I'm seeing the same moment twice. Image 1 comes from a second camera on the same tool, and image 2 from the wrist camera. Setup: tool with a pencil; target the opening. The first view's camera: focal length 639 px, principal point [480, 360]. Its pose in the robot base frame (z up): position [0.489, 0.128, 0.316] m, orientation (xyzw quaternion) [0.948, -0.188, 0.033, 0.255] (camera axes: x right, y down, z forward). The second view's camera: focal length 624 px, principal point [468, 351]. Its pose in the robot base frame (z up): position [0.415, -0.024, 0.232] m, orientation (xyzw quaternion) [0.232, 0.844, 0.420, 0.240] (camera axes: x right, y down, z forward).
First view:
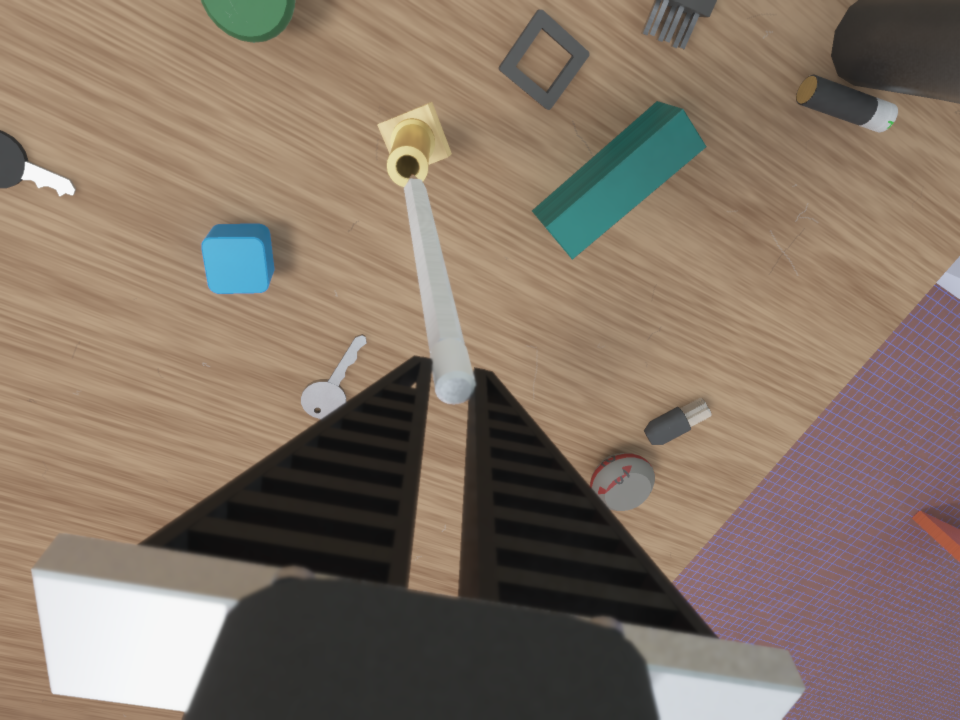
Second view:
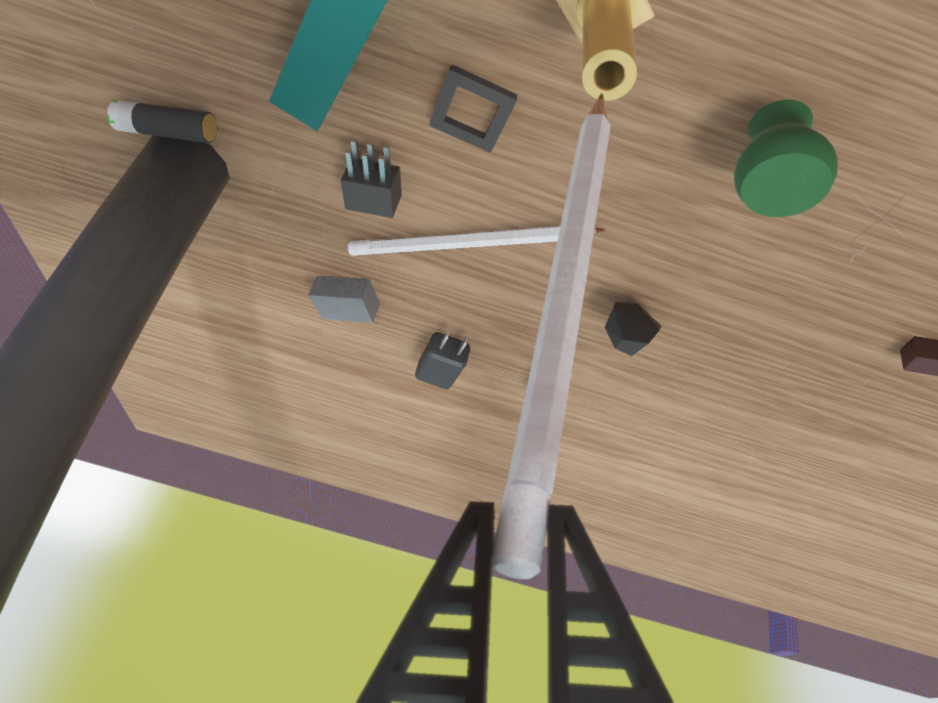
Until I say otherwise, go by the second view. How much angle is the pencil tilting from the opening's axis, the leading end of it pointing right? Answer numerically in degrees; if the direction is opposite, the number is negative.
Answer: 6

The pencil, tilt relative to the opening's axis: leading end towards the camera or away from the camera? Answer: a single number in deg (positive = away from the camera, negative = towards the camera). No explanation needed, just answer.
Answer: 1

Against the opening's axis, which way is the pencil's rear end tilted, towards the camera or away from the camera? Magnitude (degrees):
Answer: 1° towards

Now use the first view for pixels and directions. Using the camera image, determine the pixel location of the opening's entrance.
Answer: [407, 167]

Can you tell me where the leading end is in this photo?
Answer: [412, 174]

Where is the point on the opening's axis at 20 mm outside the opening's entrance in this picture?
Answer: [404, 180]

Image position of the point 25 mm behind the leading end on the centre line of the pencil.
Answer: [416, 195]

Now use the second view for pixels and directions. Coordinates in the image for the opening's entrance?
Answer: [609, 76]

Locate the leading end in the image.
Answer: [601, 94]

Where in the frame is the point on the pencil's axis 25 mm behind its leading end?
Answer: [592, 141]

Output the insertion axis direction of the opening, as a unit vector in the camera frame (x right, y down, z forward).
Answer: [0.11, -0.79, 0.60]

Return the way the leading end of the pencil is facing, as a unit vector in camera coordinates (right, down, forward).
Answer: [0.22, -0.77, 0.59]

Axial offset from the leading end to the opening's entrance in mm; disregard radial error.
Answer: 10 mm

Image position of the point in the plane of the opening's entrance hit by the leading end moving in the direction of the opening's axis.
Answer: [601, 76]

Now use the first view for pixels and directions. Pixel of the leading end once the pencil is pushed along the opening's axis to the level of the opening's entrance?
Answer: [413, 168]

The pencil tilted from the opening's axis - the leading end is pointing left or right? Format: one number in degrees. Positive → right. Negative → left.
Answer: -6

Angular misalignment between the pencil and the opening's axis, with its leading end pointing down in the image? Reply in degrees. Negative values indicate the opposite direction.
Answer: -2

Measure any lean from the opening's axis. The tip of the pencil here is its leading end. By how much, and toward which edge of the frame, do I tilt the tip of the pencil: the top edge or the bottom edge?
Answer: 2° toward the bottom edge
